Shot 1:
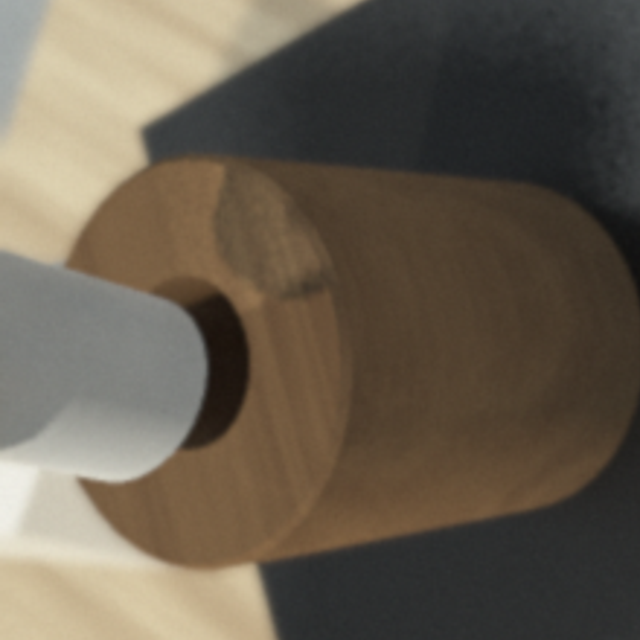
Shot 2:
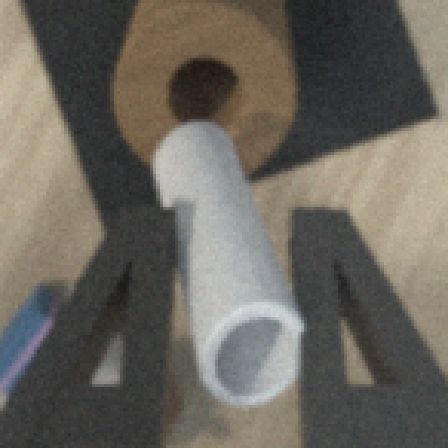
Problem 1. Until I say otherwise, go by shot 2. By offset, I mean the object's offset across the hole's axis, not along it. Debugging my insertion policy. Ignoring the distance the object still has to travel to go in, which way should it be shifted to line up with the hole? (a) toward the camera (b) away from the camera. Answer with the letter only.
a
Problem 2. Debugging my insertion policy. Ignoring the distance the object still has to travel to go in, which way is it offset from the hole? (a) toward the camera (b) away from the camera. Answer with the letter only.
b
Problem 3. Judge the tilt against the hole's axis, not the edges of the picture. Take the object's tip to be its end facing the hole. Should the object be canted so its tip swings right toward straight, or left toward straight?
Right
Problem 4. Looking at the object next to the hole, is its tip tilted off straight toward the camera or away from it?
Its tip is tilted off toward the camera.
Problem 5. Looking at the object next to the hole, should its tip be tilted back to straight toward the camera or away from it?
Its tip should be tilted back away from the camera.
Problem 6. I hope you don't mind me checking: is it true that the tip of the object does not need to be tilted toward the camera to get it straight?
Yes
